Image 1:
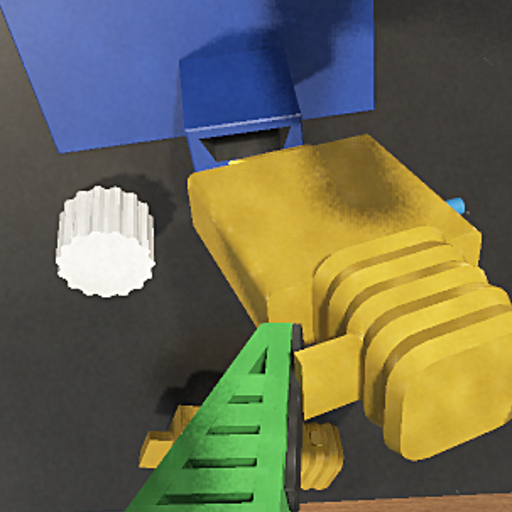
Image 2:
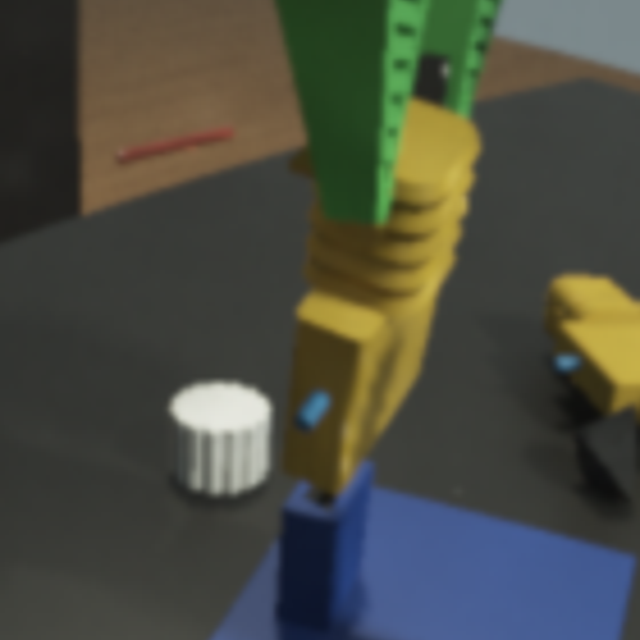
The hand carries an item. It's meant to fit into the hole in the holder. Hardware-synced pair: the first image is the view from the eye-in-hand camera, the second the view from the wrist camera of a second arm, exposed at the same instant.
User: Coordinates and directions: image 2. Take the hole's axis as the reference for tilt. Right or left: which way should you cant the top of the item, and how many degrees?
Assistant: Left, 3 degrees
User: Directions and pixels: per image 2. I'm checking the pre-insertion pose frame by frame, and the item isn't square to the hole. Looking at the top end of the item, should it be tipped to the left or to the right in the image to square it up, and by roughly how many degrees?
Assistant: To the left, about 3°
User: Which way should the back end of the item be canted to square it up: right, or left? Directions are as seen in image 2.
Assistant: It should be canted left.
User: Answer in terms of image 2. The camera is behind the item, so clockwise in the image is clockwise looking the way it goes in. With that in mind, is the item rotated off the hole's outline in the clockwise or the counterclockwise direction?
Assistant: It's rotated off in the clockwise direction.
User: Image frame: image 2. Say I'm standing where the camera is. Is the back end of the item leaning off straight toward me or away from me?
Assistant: Toward
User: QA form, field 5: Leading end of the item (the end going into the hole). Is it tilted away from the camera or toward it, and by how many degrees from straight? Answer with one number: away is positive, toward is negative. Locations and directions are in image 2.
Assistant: 18°
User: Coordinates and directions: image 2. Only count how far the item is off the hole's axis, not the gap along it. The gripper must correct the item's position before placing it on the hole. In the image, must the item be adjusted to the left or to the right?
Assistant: To the left
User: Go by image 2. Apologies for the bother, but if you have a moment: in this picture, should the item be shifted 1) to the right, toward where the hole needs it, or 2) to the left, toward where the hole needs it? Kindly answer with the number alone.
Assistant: 2
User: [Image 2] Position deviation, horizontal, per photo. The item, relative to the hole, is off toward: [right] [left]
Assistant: Right
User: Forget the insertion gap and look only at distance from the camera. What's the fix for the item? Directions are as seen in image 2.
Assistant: Move it away from the camera.
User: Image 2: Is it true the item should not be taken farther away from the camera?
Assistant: No
